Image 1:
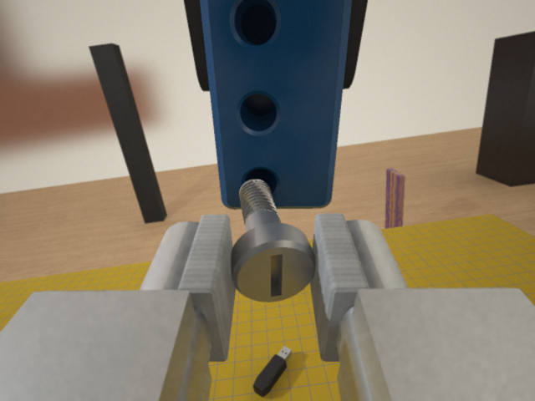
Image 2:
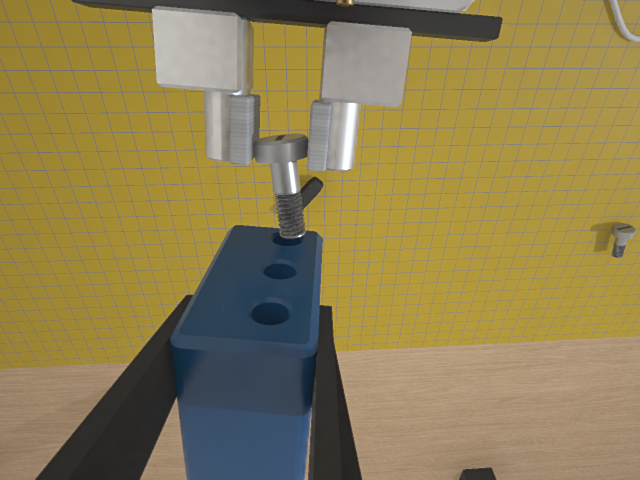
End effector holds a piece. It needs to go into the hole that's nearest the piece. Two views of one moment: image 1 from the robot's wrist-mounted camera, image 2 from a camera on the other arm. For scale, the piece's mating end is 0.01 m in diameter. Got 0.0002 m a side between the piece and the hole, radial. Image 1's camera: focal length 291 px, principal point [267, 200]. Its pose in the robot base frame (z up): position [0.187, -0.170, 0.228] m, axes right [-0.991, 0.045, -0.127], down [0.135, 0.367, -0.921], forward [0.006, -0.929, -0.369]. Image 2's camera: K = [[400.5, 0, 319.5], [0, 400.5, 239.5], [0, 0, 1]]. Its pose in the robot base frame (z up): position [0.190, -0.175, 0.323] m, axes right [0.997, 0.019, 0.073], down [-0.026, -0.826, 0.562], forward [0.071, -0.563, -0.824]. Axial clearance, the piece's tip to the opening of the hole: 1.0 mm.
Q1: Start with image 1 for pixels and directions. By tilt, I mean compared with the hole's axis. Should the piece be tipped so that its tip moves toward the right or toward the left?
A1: Its tip should move toward the right.
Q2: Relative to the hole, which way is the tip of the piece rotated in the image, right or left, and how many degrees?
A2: Left, 11 degrees
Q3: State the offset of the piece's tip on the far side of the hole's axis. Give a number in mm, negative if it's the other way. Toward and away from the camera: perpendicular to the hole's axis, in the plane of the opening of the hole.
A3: 2
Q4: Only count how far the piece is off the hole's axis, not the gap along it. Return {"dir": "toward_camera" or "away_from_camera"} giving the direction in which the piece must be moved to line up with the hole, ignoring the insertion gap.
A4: {"dir": "toward_camera"}
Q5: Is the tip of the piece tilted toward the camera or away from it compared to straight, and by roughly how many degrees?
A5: Toward the camera, 4°
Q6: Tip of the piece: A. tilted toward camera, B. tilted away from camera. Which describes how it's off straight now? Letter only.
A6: A
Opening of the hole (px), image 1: [260, 184]
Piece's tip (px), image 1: [254, 191]
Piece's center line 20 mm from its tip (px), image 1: [264, 231]
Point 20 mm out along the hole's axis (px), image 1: [258, 219]
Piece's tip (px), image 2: [293, 233]
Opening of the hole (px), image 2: [287, 238]
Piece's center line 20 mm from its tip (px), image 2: [286, 181]
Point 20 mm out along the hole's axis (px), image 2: [289, 187]
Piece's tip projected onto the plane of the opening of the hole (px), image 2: [292, 236]
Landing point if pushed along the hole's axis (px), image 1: [254, 190]
